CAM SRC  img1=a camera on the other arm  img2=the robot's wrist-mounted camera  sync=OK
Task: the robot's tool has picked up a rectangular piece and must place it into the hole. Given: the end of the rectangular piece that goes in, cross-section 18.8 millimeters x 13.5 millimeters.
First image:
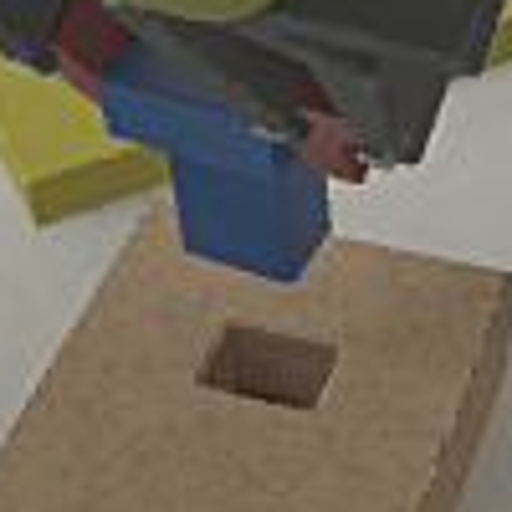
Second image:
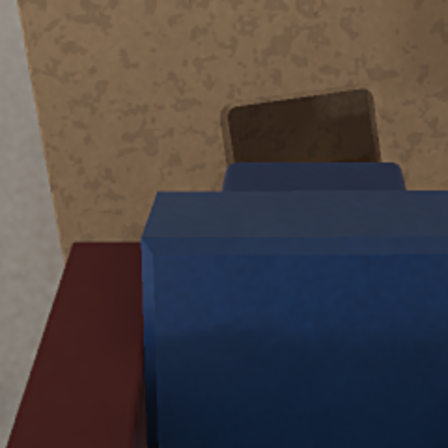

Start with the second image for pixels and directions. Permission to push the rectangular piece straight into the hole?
Not yet. Turn the rectangular piece 8 deg anticlockwise, as seen from its tail end. Then guide it straight in.

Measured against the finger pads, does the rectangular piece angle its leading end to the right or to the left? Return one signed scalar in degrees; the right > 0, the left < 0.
-1

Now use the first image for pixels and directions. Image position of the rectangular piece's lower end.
(257,238)

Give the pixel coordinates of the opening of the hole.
(270,362)

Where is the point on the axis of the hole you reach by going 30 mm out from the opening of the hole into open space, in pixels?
(256,223)

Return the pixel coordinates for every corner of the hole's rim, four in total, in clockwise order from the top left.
(230,319), (342,344), (312,408), (197,381)

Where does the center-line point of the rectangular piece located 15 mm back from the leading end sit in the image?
(246,162)

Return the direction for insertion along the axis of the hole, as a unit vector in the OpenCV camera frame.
[0.04, 0.79, 0.61]

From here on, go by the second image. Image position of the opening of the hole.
(306,150)

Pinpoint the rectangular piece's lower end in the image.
(313,222)

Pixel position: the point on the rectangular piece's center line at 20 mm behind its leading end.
(315,304)

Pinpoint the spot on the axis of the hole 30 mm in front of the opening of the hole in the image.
(314,232)

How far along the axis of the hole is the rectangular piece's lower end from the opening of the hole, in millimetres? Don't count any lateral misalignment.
27.0 mm

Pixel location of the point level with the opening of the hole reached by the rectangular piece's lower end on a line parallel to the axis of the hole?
(306,150)

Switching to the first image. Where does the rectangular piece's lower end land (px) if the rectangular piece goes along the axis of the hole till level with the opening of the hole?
(270,362)

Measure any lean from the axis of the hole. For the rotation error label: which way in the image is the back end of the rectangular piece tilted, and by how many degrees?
Left, 2°
